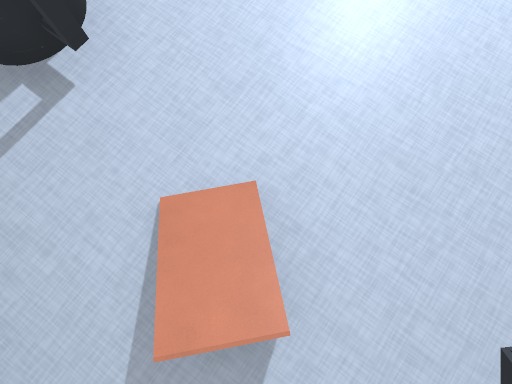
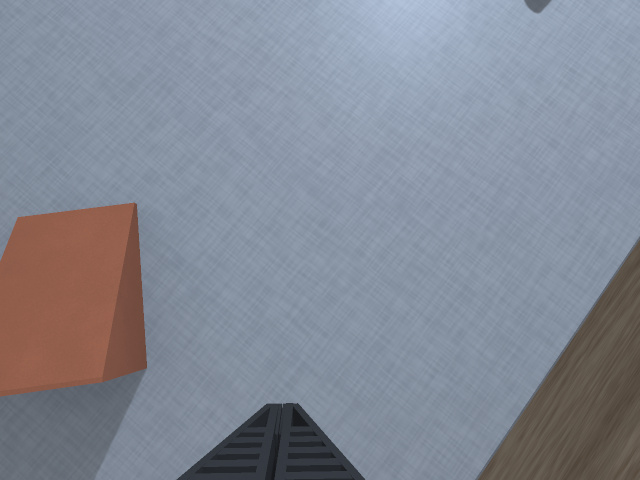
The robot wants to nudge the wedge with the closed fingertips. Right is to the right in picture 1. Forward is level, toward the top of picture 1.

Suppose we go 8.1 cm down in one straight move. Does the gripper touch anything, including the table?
Yes
